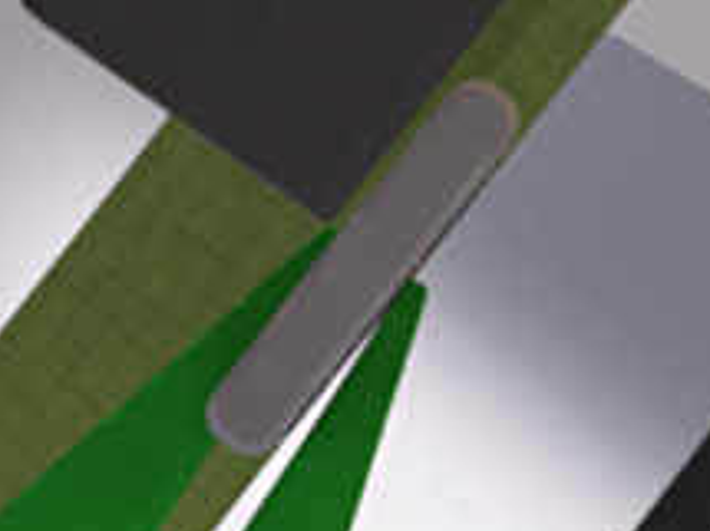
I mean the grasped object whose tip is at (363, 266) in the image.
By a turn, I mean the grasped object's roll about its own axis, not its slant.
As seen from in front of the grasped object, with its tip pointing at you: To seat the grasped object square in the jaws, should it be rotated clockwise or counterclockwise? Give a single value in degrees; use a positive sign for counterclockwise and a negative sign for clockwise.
+5.4
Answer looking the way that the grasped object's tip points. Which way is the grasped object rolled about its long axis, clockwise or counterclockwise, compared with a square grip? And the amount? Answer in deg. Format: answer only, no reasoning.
counterclockwise, 5.4 degrees
